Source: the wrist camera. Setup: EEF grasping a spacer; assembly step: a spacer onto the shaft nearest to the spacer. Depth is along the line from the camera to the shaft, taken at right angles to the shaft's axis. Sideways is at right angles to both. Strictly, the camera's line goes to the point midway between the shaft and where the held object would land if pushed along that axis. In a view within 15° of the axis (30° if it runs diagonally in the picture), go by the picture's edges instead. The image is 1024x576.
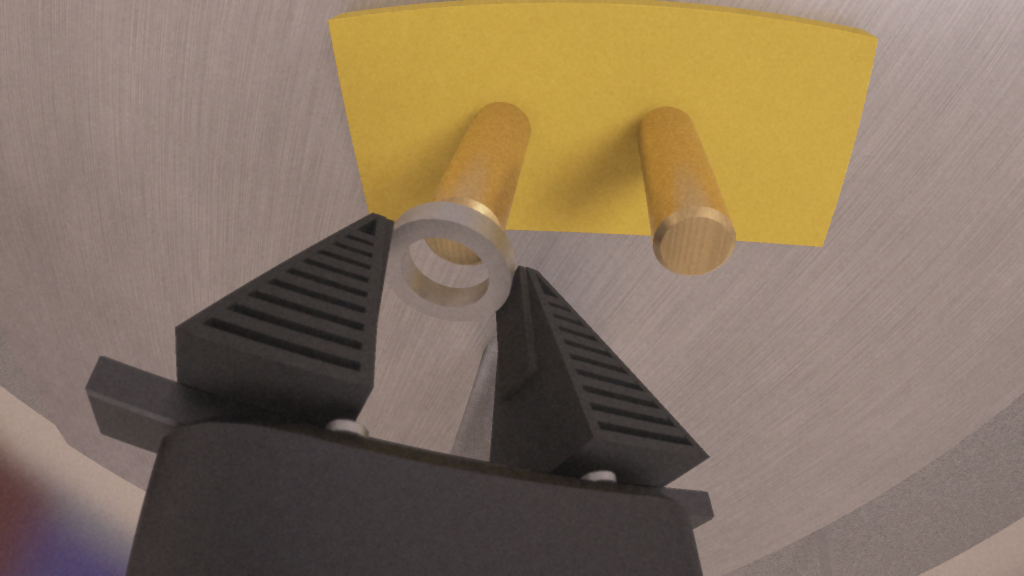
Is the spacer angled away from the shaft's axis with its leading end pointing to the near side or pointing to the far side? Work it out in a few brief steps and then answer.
Leading end at [451, 255]
10 mm back along its center line: [438, 288]
If it were straight, that would be at [439, 286]
The difference has a component of 1.5 px to the far side
At about 3.74 px/mm, that's 1.5 / 3.74 = 0.4 mm
Its tail end leans asin(0.4 / 10) = 2° that way, so its leading end points to the near side
Answer: near side
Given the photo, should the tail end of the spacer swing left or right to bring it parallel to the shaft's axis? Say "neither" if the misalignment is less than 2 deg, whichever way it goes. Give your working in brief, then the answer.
Leading end at [451, 255]
10 mm back along its center line: [438, 288]
If it were straight, that would be at [439, 286]
The difference has a component of 0.4 px left
At about 5.18 px/mm, that's 0.4 / 5.18 = 0.1 mm
Its tail end leans asin(0.1 / 10) = 1° that way, so its leading end points right
Answer: neither
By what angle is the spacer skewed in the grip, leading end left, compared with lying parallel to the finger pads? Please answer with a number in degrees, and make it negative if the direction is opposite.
-12
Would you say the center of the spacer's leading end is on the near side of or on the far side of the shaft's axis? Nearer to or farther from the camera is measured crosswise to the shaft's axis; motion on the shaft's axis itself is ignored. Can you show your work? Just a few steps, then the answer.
Leading end at [451, 255], shaft at [459, 236]
Gap along the axis ≈ 4.1 mm
Pushed straight on, it lands at [455, 243]
Its miss has a component of 8.0 px to the far side
Scale that way ≈ 3.71 px/mm
Offset = 8.0 / 3.71 = 2.2 mm
Answer: far side
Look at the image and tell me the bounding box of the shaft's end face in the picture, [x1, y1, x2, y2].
[426, 207, 494, 264]
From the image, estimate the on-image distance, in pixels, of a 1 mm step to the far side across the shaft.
3.8
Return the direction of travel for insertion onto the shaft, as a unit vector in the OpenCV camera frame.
[0.14, -0.65, 0.75]
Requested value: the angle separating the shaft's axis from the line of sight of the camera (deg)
38
